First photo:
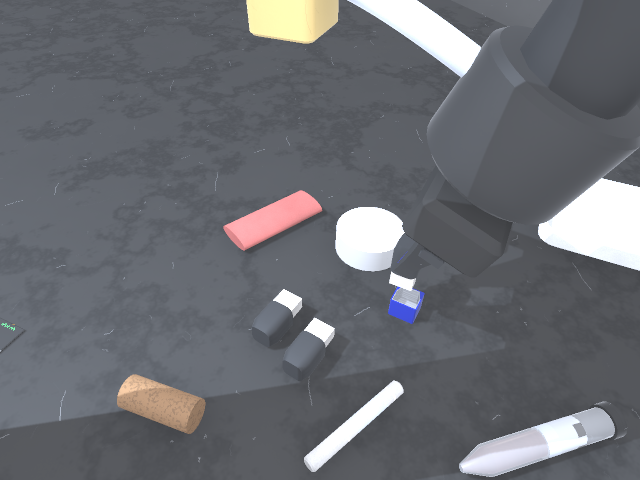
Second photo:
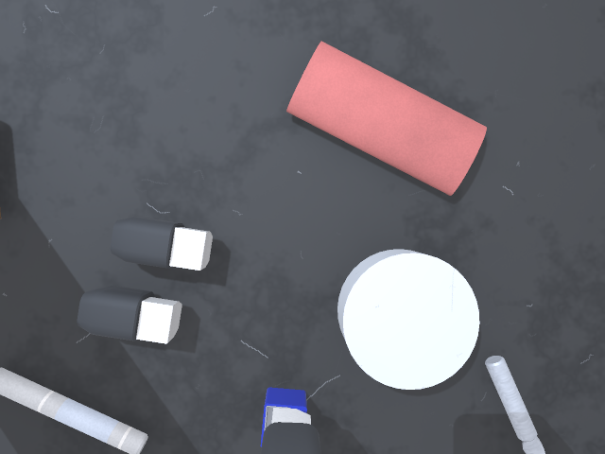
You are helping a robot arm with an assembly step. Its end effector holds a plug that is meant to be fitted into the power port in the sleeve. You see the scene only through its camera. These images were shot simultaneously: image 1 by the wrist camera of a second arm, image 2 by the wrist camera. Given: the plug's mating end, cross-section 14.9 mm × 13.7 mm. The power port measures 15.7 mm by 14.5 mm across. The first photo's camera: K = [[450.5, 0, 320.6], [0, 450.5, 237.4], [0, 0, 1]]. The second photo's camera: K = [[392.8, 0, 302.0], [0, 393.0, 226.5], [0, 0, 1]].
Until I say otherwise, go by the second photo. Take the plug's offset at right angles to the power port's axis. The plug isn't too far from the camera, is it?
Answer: No, it isn't.
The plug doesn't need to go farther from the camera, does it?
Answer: Yes, it does.
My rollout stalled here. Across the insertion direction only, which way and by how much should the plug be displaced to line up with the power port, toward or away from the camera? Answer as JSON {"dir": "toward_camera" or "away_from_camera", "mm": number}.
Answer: {"dir": "away_from_camera", "mm": 5}
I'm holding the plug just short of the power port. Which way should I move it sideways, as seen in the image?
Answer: Left.
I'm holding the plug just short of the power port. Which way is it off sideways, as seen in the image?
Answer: Right.
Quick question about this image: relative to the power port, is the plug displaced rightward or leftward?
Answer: It's displaced rightward.
